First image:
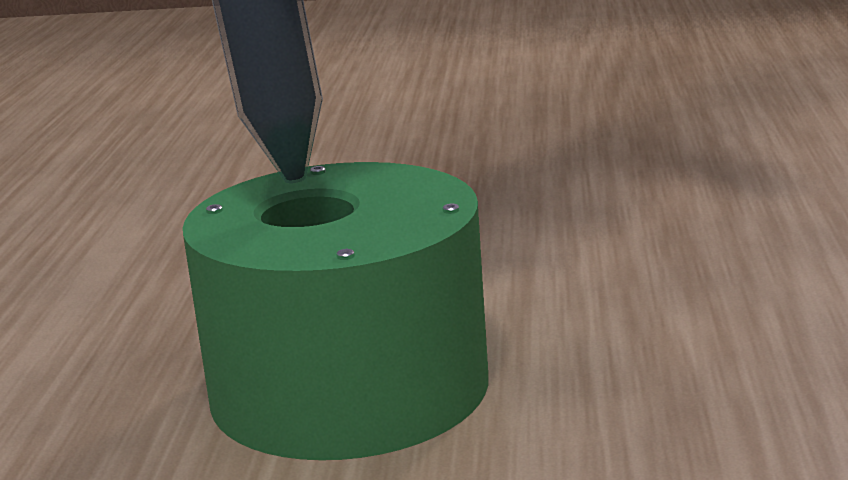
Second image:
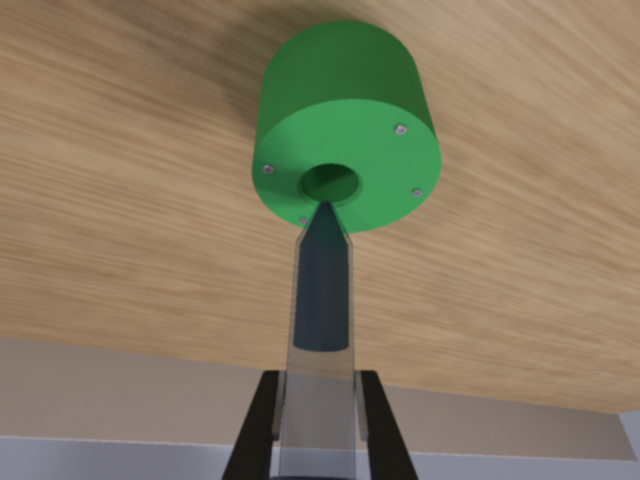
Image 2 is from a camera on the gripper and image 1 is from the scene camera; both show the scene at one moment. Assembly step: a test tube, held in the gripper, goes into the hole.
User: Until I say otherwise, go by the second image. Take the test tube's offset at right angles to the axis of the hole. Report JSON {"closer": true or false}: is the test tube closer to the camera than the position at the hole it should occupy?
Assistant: {"closer": false}

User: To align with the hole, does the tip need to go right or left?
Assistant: right

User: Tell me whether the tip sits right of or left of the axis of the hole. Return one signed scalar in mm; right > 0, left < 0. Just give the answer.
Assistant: -2.5

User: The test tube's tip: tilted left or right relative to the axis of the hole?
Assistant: right

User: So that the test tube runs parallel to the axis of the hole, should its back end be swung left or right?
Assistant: right

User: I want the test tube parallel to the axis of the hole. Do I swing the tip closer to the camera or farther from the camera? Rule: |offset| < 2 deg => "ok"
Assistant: farther

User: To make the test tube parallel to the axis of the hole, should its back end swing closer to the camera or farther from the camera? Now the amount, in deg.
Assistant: 4 deg closer
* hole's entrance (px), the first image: [306, 207]
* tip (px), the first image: [295, 179]
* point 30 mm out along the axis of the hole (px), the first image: [296, 114]
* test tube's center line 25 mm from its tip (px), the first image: [279, 102]
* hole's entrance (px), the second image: [329, 187]
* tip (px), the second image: [325, 203]
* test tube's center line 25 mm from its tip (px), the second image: [324, 248]
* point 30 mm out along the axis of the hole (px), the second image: [332, 237]
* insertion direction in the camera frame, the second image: [-0.02, -0.83, 0.56]
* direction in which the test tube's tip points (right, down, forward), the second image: [0.03, -0.87, 0.50]
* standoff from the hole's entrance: 8.8 mm
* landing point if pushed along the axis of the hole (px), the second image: [325, 189]
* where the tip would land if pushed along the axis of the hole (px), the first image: [298, 206]
